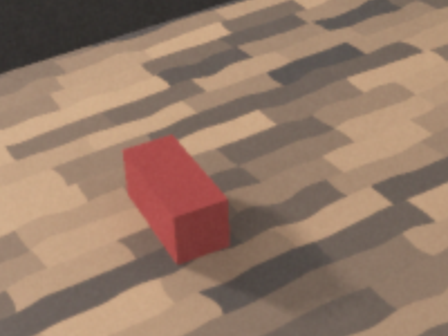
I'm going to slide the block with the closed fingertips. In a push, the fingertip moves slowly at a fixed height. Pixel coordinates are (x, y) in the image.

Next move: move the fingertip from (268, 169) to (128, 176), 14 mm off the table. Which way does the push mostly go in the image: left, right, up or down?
left

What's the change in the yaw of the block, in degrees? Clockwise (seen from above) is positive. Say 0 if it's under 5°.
-39
